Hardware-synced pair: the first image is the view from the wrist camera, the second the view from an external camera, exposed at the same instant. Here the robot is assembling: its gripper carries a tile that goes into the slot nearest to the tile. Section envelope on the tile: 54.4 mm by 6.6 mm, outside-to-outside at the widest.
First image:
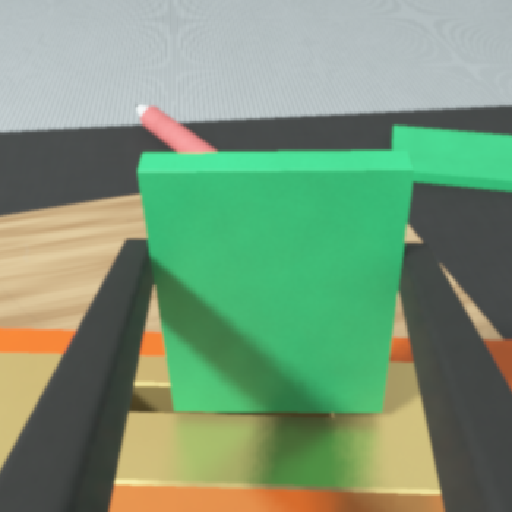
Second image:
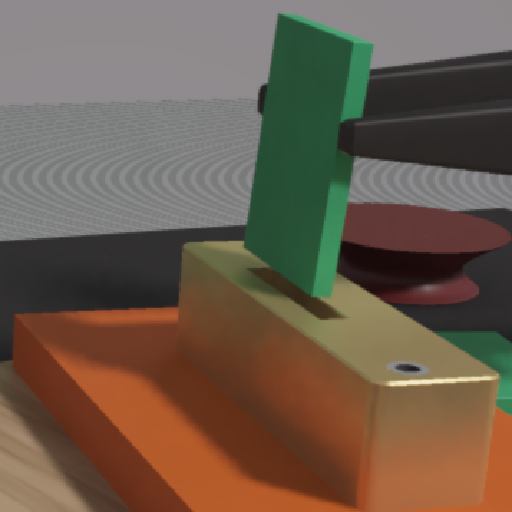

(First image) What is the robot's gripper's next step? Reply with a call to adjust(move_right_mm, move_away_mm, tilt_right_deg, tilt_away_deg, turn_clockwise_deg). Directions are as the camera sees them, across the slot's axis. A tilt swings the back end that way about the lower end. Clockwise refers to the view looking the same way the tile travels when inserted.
adjust(-13.7, 2.9, 1, 3, 0)
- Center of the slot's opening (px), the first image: (226, 399)
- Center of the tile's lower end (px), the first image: (277, 401)
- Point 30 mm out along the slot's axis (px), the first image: (223, 318)
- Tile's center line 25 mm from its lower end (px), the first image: (276, 338)
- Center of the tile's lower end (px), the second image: (285, 271)
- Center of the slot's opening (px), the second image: (295, 292)
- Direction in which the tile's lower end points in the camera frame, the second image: [-0.12, 0.94, 0.33]
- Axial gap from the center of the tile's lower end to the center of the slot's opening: 2.8 mm
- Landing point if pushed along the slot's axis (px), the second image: (284, 280)
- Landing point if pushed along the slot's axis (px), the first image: (277, 408)
